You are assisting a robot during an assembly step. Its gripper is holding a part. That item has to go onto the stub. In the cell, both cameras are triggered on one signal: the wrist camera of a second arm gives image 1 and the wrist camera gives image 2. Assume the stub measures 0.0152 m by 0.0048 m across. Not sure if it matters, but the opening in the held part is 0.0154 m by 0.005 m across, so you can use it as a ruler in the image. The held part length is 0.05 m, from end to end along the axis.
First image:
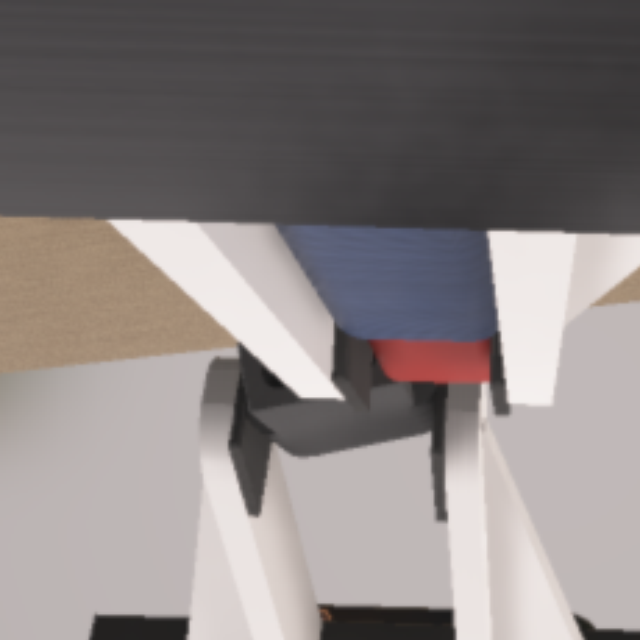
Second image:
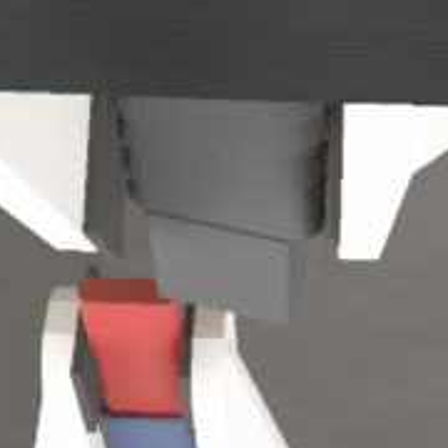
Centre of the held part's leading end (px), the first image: (319, 361)
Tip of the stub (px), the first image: (441, 363)
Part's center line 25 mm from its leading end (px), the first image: (344, 394)
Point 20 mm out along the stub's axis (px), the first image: (450, 391)
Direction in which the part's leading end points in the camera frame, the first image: [0.01, -0.15, -0.99]
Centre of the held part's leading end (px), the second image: (233, 285)
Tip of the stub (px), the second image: (127, 290)
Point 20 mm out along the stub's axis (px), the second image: (111, 211)
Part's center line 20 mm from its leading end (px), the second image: (227, 204)
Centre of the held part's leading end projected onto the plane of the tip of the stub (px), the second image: (233, 292)
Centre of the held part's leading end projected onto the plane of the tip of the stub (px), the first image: (316, 358)
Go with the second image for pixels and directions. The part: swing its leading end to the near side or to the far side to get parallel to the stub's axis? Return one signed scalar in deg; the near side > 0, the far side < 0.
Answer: 0.0
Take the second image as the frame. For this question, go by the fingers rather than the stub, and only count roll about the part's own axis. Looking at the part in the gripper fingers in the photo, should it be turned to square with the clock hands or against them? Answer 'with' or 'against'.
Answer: against
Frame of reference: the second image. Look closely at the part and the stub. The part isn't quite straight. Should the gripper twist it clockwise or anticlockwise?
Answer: anticlockwise
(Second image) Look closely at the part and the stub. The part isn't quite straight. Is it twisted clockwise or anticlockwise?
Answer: clockwise
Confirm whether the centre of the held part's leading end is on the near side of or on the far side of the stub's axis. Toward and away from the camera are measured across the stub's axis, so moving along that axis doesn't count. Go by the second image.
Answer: Near side
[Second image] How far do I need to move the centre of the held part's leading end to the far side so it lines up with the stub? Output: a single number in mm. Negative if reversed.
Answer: +3.0
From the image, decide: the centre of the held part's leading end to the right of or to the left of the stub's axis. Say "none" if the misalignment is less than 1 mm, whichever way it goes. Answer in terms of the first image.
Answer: Left
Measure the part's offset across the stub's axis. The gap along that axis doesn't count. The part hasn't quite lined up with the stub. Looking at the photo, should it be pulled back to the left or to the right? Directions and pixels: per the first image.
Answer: It should be pulled back to the right.
